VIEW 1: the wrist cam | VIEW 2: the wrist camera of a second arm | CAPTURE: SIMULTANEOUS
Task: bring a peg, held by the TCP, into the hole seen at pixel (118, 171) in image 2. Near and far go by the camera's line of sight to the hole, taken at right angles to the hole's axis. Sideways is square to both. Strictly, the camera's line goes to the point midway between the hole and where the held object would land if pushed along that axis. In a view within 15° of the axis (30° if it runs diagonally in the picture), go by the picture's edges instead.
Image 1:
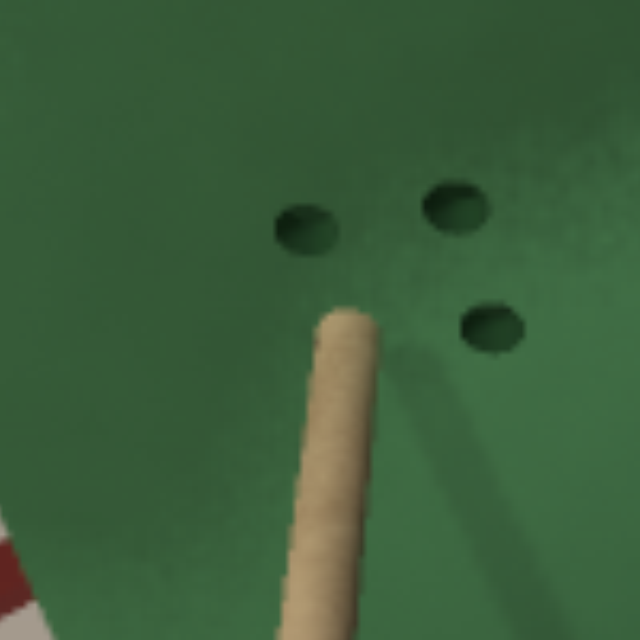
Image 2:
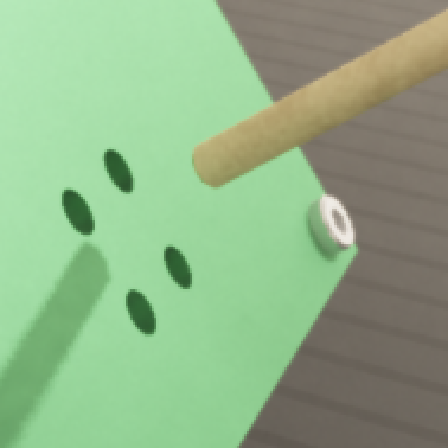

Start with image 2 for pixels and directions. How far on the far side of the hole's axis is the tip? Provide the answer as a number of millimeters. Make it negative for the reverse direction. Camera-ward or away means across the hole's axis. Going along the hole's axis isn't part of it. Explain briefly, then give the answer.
Image 2: tip at (202,169), hole at (118,171)
Image 1: tip at (350,329), hole at (306,230)
Let g be the gap along the axis, d the offset away from image 2's camera, and s the offset downward in image 2
s ≈ 3.6 mm
In image 2 it looks 7.1 mm out along the axis: 0.89 g + 0.46 d - 0.01 s = 7.1
In image 1 it looks 6.4 mm out along the axis: 0.6 g - 0.78 d - 0.19 s = 6.4
Solving: g = 9.1 mm, d = -2.1 mm
Final answer: -2.1
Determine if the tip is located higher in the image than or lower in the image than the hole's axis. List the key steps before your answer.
Tip at (202,169), hole at (118,171)
Gap along the axis ≈ 9.1 mm
Pushed straight in, it lands at (127,209)
Its miss has a component of 37.5 px down in the image
Scale that way ≈ 10.39 px/mm
Offset = 37.5 / 10.39 = 3.6 mm
Final answer: lower
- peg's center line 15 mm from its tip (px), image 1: (334,477)
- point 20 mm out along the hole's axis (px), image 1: (280,409)
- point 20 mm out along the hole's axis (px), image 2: (286,79)
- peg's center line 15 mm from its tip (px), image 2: (334,99)
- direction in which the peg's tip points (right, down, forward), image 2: [-0.81, 0.32, 0.49]
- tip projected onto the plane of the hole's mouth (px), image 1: (358,252)
